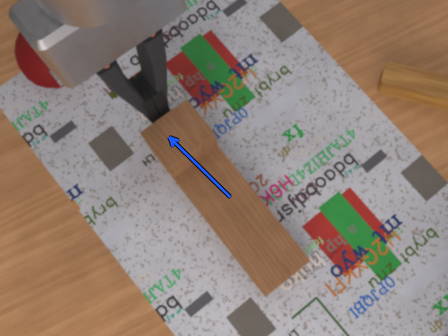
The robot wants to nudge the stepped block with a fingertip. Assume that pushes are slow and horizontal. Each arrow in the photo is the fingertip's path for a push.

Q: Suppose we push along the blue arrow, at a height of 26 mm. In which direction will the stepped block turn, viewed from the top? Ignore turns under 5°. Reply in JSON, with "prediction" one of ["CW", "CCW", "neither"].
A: {"prediction": "neither"}
